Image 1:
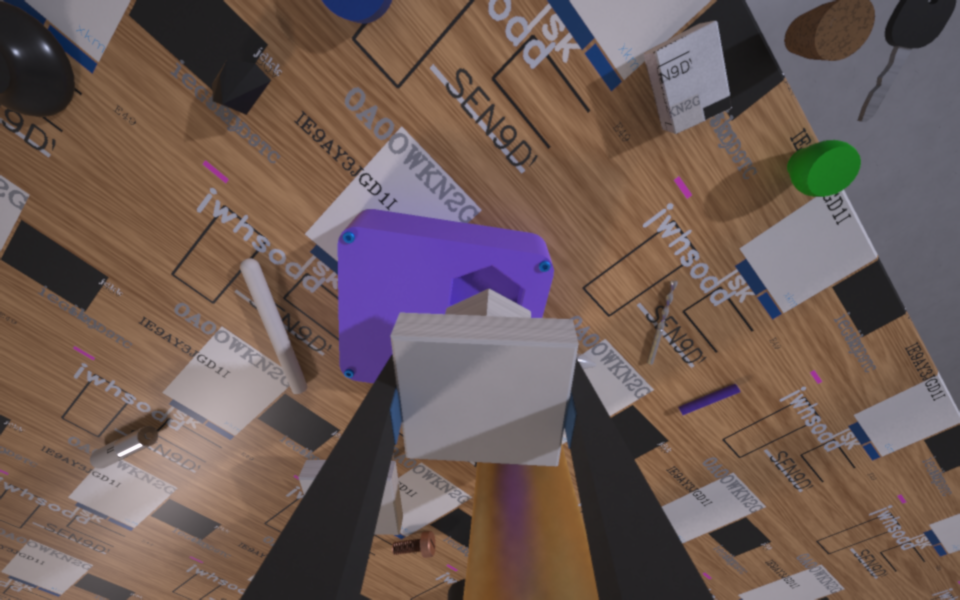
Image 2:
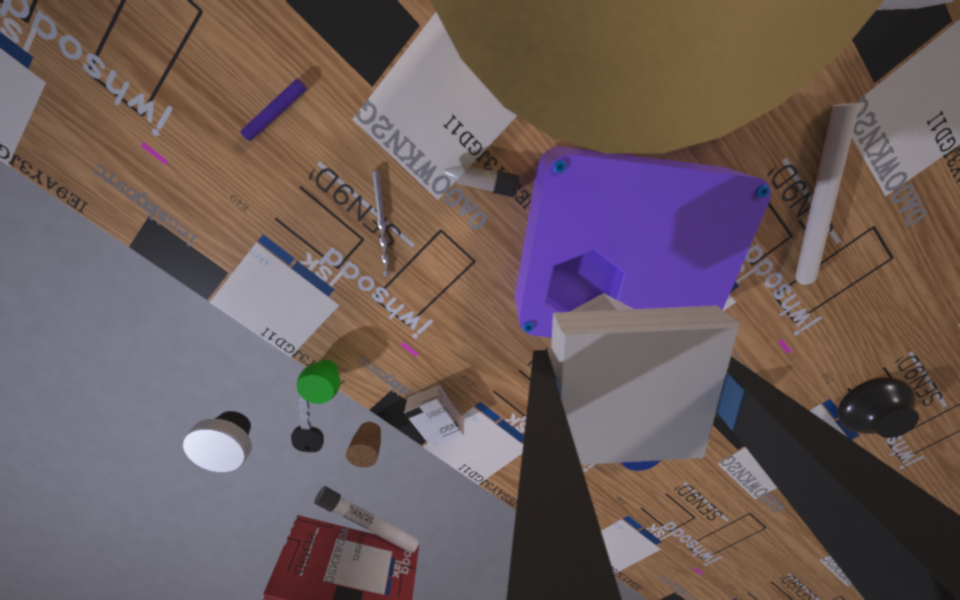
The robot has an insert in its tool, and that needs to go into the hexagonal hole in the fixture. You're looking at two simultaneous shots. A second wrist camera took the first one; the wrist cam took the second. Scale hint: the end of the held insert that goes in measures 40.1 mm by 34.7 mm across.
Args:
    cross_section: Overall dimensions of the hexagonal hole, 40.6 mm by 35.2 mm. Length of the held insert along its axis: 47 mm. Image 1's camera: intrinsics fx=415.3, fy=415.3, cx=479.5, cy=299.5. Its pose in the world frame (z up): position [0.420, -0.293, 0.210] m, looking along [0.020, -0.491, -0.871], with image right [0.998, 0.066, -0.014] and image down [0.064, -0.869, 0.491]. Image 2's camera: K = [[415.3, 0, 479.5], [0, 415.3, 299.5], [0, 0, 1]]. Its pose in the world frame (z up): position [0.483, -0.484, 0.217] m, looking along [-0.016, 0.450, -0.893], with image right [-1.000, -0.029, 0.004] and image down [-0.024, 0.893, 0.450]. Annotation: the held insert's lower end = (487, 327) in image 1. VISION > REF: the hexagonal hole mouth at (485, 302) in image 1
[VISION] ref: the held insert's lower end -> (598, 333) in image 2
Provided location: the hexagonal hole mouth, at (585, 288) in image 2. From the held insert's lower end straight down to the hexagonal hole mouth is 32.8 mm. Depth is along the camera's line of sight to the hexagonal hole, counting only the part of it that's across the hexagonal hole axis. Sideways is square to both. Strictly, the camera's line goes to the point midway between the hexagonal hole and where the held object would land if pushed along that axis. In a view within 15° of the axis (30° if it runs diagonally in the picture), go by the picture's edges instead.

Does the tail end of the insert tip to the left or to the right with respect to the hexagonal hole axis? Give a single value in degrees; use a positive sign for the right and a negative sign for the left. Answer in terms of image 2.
3
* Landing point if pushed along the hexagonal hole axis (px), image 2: (581, 300)
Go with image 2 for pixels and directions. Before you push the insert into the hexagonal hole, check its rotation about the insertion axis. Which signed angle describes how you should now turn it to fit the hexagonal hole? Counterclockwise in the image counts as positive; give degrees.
-8°
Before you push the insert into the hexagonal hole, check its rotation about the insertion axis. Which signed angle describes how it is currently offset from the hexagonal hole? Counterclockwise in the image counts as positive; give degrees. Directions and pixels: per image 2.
+8°
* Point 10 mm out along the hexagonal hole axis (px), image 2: (589, 297)
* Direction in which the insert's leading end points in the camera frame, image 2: [-0.05, -0.42, 0.91]
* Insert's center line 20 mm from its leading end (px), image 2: (613, 358)
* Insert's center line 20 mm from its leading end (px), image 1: (485, 357)
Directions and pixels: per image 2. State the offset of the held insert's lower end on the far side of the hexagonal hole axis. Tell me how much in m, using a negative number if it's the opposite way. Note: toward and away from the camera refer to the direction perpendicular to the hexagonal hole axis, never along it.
0.0050
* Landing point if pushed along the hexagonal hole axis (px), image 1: (487, 291)
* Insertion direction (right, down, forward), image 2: [0.00, -0.45, 0.89]
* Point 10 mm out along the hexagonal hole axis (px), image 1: (485, 312)
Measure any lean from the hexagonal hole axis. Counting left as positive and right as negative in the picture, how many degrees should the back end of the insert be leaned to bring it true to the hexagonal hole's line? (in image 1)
-2°
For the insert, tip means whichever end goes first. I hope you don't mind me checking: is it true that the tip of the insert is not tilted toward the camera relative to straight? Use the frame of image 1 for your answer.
No
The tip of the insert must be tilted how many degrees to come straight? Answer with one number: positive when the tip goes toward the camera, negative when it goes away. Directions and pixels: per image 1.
-2°
